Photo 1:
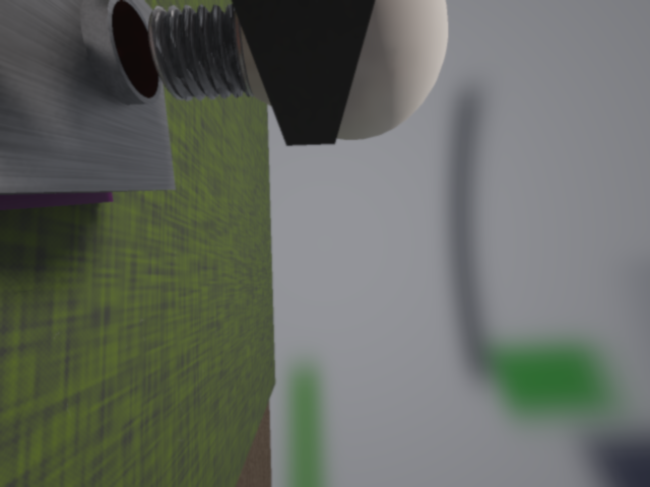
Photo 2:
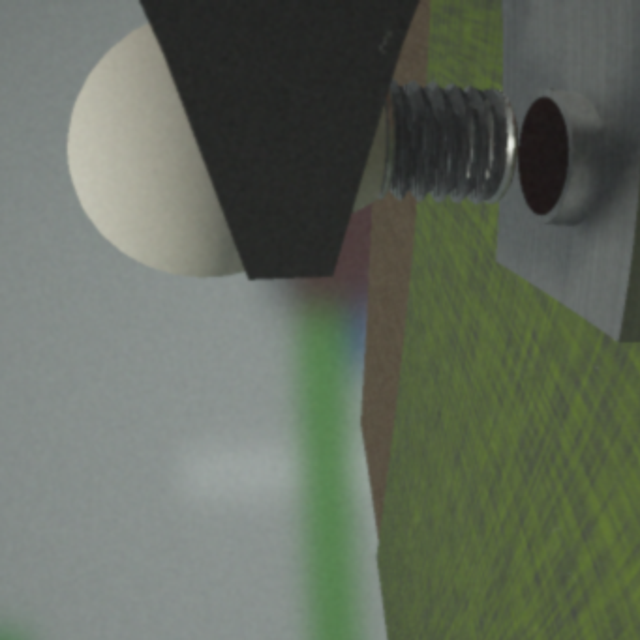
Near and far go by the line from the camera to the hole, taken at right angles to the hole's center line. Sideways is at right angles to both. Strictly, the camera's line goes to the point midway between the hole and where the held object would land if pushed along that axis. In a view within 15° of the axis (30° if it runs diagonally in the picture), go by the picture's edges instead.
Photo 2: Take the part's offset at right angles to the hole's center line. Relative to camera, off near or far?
Far
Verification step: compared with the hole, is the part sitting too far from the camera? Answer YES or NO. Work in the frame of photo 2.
YES
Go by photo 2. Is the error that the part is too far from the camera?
Yes
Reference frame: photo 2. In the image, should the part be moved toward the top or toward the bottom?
Bottom
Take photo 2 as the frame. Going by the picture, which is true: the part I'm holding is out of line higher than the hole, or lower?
higher
